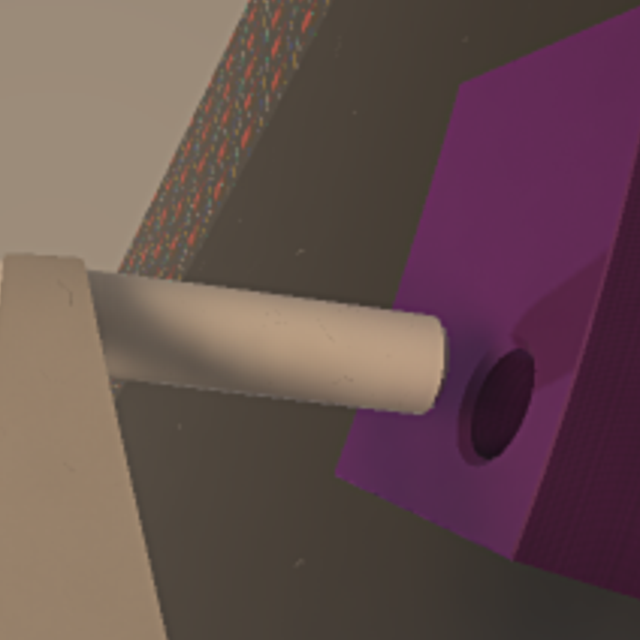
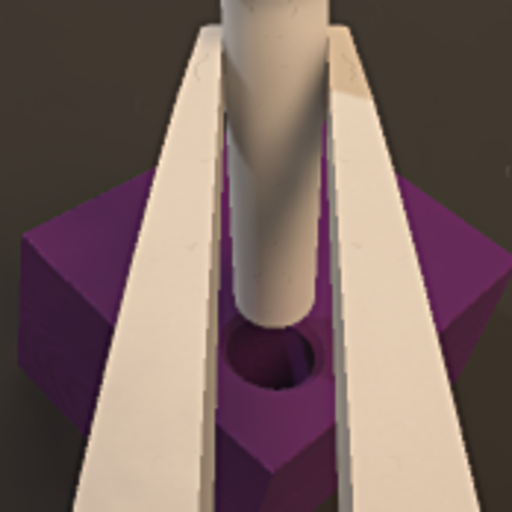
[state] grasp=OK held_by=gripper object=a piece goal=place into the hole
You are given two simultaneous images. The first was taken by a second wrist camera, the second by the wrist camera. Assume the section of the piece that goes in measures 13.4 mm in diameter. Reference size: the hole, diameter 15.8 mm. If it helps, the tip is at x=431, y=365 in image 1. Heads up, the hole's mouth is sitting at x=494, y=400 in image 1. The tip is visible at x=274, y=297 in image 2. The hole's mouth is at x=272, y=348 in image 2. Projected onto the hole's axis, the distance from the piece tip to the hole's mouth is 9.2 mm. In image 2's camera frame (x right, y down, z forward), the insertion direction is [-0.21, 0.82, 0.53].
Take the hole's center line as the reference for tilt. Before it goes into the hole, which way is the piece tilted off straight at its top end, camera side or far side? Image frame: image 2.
Camera side
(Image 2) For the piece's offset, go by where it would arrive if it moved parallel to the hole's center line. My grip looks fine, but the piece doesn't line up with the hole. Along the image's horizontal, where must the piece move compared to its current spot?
To the right of it.
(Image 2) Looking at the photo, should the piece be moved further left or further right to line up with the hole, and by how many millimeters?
Further right, 2.2 mm
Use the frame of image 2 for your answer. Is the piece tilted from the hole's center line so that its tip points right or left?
right
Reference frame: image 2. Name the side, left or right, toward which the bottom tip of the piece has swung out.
right
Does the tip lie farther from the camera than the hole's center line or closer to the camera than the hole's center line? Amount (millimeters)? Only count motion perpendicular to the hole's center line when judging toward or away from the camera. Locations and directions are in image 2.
farther, 3.1 mm
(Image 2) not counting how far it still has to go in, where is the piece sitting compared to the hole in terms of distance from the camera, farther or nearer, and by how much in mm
farther, 3.1 mm
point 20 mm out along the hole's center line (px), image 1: x=368, y=352
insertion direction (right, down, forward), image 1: [0.94, 0.34, 0.07]
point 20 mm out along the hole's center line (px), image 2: x=296, y=271
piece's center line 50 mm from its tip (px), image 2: x=274, y=77
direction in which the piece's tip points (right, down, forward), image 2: [-0.01, 0.77, 0.64]
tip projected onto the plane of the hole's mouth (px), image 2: x=264, y=331
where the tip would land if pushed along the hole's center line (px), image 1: x=486, y=387
